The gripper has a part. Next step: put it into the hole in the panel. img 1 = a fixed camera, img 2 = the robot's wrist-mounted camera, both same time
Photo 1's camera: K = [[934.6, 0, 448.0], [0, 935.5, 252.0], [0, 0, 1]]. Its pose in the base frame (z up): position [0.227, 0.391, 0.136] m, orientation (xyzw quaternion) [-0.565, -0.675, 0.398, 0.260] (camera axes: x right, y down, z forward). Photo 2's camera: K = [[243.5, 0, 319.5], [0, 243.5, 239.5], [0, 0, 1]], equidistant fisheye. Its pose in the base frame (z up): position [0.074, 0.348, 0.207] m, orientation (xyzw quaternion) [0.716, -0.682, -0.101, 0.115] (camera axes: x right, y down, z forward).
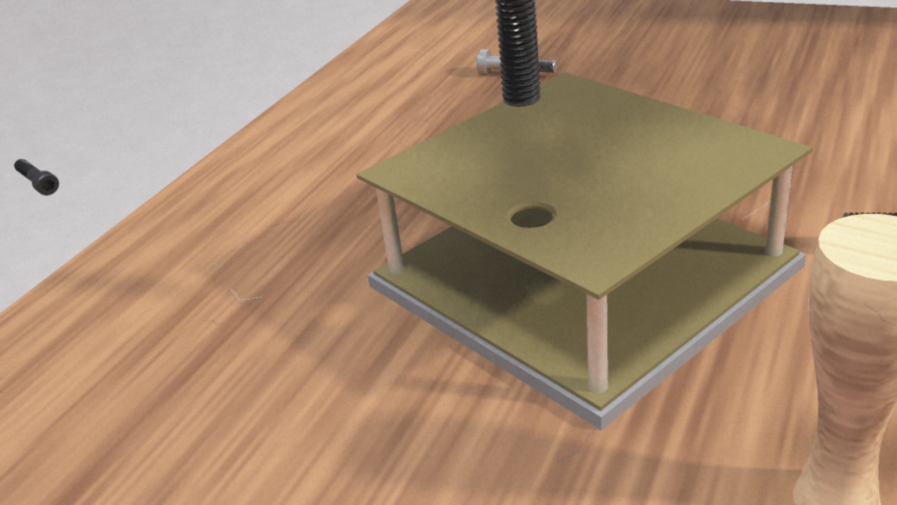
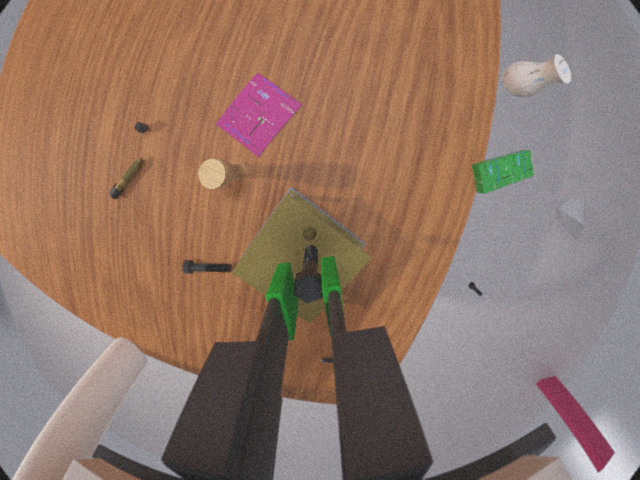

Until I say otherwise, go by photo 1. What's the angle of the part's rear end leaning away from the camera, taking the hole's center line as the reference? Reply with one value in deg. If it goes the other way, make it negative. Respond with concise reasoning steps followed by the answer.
Tip at (521, 99)
20 mm back along its center line: (516, 23)
If it were straight, that would be at (516, 23)
The difference has a component of 0.0 px toward the camera
At about 1.45 px/mm, that's 0.0 / 1.45 = 0.0 mm
Its rear end leans asin(0.0 / 20) = 0° that way
Answer: 0

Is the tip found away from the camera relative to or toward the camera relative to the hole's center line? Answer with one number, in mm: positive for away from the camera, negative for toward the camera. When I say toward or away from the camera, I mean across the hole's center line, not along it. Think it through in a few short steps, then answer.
Photo 1: tip at (521, 99), hole at (531, 214)
Photo 2: tip at (311, 250), hole at (310, 234)
Let g be the gap along the axis, d the offset away from photo 1's camera, and s the offset to the right in photo 1
s ≈ -0.7 mm
In photo 1 it looks 29.3 mm out along the axis: 0.85 g + 0.52 d = 29.3
In photo 2 it looks 12.5 mm out along the axis: 0.28 g + 0.93 d + 0.22 s = 12.5
Solving: g = 32.0 mm, d = 4.0 mm
Answer: 4.0

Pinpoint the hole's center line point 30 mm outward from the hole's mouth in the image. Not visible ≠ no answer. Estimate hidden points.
(525, 112)

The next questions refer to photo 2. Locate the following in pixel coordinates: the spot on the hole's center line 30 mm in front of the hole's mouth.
(309, 245)

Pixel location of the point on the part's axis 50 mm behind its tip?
(309, 281)

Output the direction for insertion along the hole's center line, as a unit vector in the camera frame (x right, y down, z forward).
[-0.01, -0.30, 0.95]

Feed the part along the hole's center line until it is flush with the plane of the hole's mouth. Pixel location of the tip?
(311, 238)

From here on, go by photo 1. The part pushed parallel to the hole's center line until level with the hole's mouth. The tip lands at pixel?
(528, 207)
